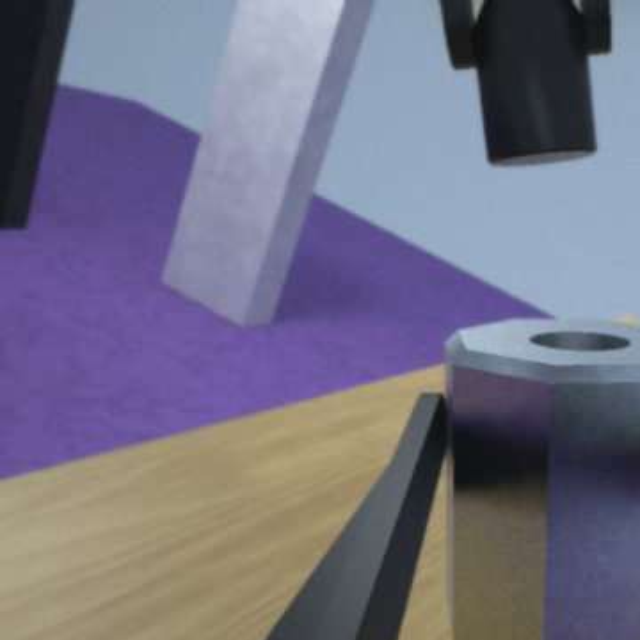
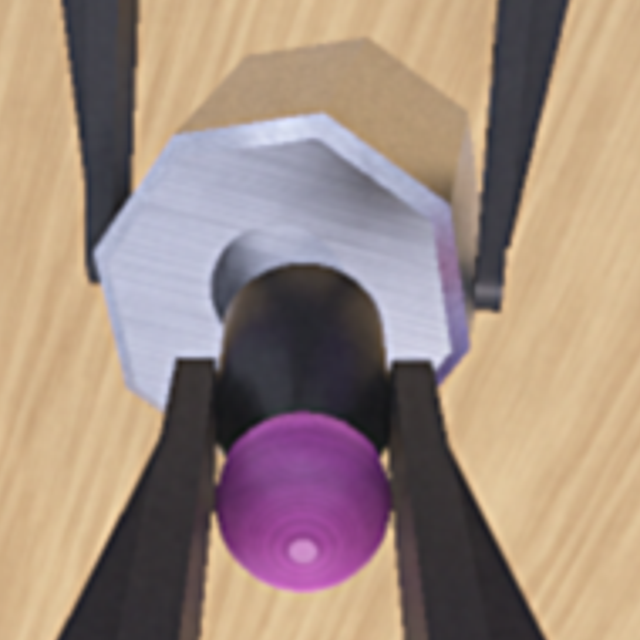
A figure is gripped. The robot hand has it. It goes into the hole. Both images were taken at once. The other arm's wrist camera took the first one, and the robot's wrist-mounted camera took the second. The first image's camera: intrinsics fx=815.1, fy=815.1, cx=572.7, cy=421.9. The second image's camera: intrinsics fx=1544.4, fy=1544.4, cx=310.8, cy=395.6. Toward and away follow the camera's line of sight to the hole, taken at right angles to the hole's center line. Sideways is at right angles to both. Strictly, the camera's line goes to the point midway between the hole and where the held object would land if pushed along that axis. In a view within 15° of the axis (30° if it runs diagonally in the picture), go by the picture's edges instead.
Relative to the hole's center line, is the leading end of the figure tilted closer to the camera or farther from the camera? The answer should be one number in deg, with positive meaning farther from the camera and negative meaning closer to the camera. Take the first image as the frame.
-4

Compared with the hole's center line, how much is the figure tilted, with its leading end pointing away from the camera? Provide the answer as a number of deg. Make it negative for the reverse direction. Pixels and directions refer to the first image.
-4

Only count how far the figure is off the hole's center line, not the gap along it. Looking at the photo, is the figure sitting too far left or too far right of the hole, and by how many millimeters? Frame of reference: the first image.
Too far left, 7 mm

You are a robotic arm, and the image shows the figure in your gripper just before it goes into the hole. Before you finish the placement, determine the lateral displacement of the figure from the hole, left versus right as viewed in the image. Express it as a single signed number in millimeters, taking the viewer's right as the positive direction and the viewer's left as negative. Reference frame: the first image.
-7 mm

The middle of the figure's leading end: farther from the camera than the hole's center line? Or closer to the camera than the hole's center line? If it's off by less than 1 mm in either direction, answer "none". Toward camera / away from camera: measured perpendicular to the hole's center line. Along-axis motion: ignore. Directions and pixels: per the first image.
closer

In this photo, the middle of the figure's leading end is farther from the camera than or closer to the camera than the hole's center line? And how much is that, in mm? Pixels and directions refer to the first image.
6 mm closer

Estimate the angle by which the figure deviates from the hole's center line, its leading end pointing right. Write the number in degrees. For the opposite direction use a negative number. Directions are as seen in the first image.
8

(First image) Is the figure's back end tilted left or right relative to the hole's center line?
left
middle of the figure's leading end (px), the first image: x=542, y=159
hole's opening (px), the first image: x=580, y=340
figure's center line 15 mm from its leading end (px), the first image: x=530, y=49
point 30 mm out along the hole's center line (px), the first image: x=588, y=147
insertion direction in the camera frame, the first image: [-0.04, 0.96, 0.28]
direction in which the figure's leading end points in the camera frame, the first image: [0.11, 0.97, 0.22]
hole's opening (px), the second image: x=279, y=292
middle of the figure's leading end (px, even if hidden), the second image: x=303, y=335
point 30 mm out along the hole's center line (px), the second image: x=232, y=391
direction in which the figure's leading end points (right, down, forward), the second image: [0.00, -0.46, 0.89]
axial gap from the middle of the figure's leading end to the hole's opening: 28 mm
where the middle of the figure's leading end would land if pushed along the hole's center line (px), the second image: x=337, y=249
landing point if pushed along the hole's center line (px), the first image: x=537, y=346
